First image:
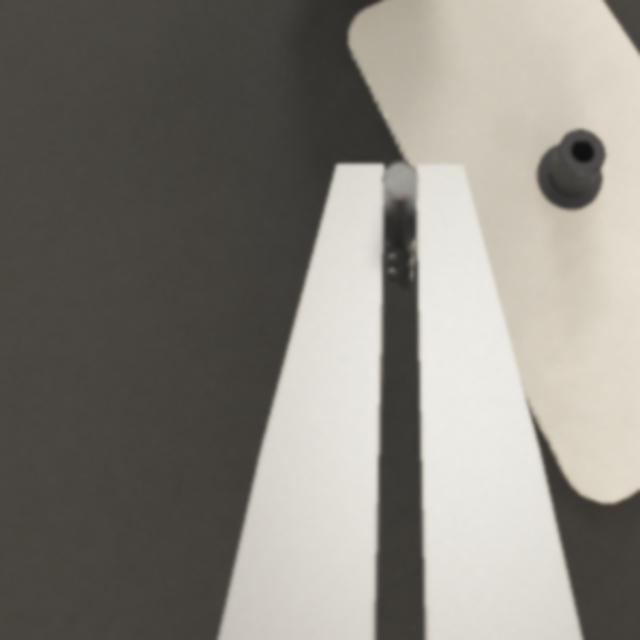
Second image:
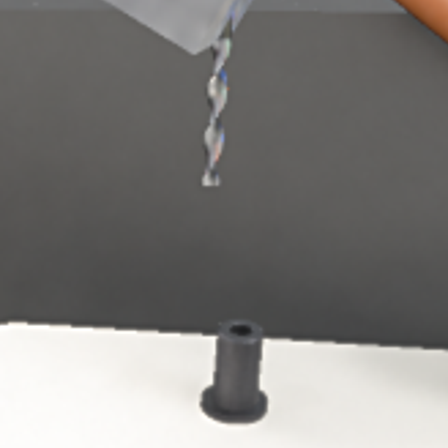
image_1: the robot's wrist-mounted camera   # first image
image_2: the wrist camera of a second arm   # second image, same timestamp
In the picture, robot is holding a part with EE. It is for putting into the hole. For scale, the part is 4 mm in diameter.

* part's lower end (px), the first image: x=400, y=278
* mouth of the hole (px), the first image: x=582, y=151
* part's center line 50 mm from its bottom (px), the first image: x=400, y=189
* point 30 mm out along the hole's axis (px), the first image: x=616, y=88
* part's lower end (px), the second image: x=209, y=184
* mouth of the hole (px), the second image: x=240, y=329
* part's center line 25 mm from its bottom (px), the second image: x=219, y=61
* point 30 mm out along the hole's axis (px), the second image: x=254, y=176
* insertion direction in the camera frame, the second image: [-0.11, 0.85, 0.51]
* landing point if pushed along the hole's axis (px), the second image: x=206, y=229
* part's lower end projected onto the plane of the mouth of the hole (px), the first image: x=400, y=290

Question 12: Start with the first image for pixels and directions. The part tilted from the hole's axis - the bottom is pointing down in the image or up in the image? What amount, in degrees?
0.0 degrees

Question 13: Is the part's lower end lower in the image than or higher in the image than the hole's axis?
lower

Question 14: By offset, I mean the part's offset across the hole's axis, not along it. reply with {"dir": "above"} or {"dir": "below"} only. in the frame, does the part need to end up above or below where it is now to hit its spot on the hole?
{"dir": "above"}
